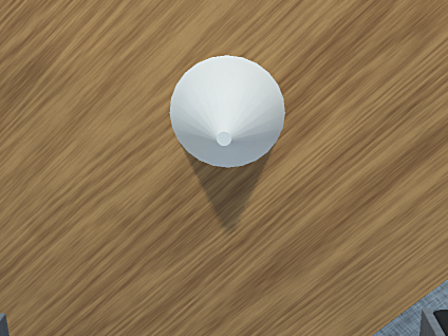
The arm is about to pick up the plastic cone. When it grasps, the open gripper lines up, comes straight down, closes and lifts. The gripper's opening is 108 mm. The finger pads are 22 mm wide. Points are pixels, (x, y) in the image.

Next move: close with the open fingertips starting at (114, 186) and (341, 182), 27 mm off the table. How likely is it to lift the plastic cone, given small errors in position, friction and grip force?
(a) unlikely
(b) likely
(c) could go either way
a
